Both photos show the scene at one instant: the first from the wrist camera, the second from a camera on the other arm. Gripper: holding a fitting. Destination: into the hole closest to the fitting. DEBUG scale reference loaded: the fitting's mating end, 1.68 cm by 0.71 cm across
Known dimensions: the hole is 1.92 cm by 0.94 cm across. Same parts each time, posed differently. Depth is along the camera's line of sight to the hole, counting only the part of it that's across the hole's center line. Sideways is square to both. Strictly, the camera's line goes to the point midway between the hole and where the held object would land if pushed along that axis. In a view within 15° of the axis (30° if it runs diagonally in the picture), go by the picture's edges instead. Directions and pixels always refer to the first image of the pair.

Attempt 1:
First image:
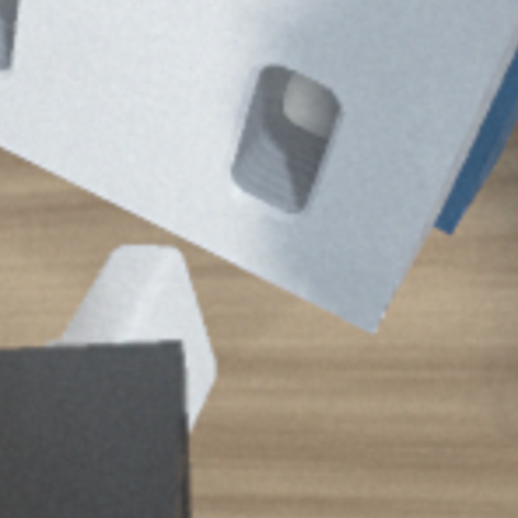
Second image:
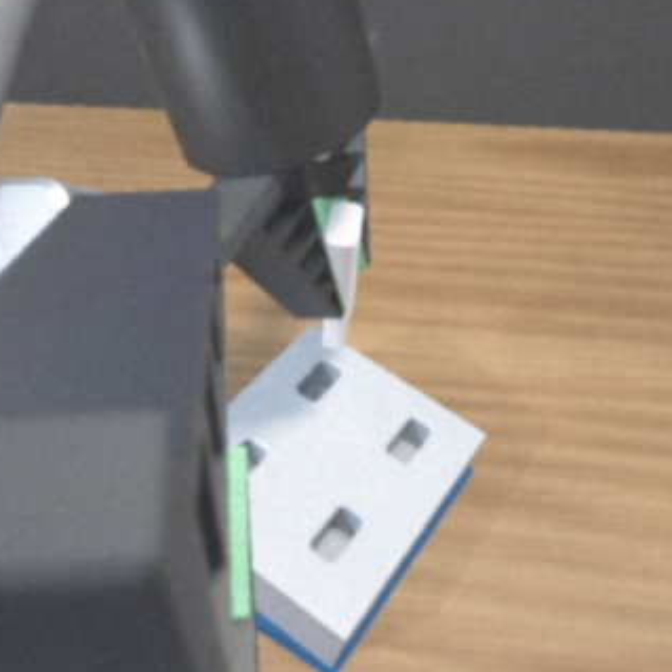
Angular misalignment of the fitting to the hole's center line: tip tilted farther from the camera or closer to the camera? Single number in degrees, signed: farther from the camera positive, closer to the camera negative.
5
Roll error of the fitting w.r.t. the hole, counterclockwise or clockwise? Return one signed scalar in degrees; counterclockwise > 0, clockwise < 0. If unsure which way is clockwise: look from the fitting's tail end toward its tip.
27
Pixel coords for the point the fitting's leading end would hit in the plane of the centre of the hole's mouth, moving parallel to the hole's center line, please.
[274, 163]

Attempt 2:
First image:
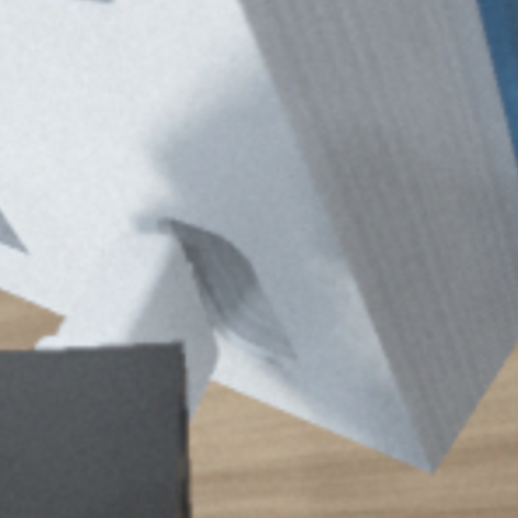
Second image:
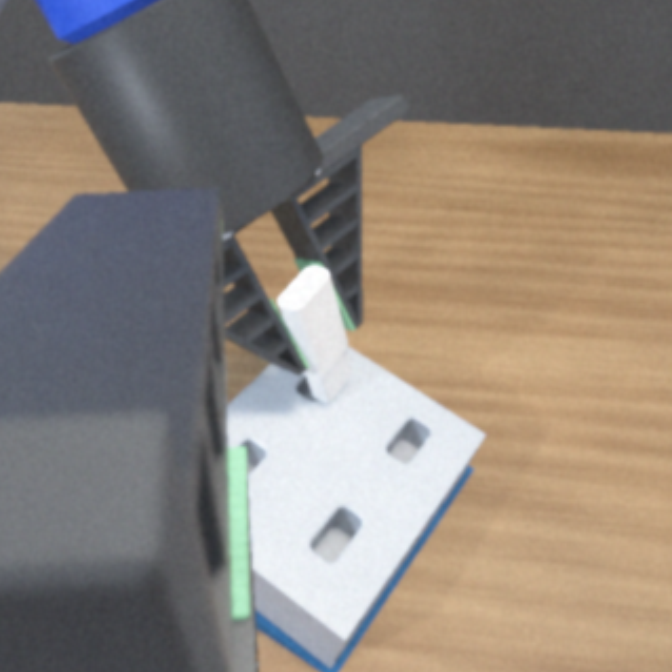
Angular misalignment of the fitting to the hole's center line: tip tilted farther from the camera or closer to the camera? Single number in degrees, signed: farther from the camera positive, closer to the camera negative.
20
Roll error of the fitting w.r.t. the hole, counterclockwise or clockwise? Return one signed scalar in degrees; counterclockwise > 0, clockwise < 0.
0
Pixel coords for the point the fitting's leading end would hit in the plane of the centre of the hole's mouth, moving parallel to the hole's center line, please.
[183, 278]

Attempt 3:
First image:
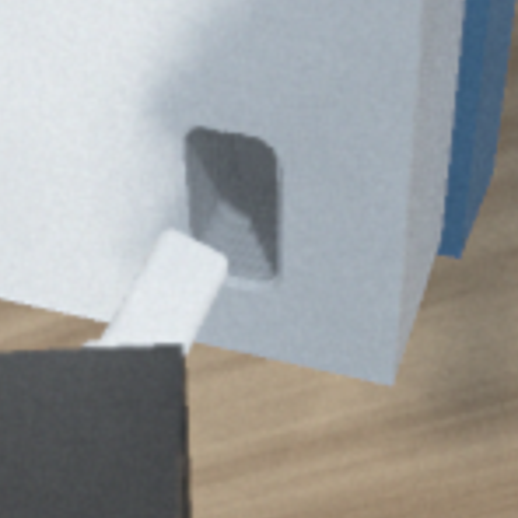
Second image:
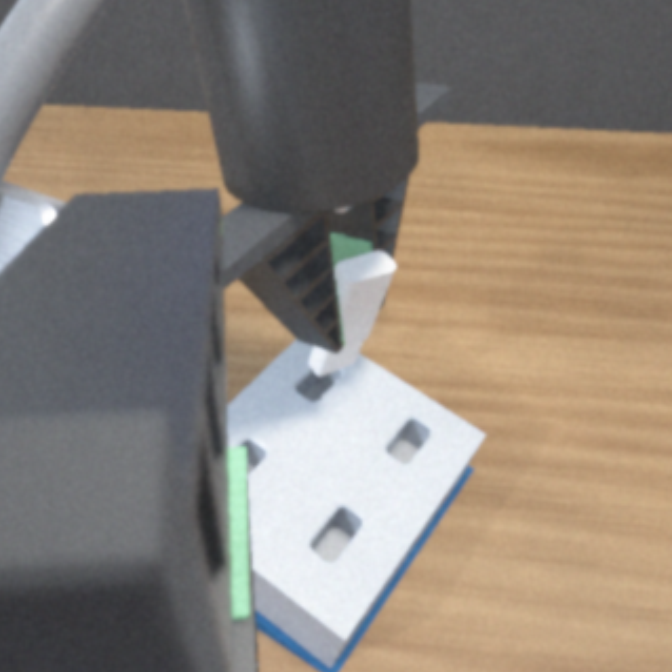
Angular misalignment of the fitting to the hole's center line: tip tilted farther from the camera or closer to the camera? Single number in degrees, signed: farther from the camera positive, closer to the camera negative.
-3
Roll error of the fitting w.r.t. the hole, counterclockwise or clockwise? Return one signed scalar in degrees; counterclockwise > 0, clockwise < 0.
-23
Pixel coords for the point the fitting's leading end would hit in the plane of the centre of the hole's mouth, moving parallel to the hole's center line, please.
[209, 221]
